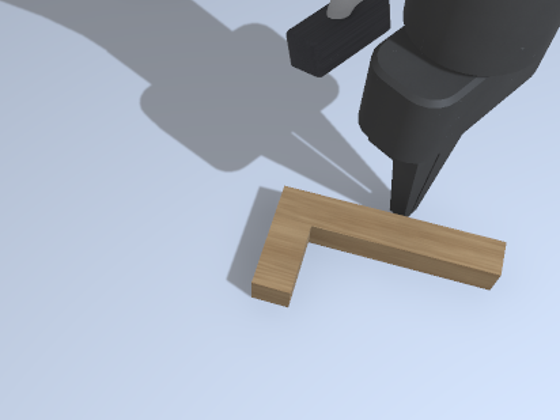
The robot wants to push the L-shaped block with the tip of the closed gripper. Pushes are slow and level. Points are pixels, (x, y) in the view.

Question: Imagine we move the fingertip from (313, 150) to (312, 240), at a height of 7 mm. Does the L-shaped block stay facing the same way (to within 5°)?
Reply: No.
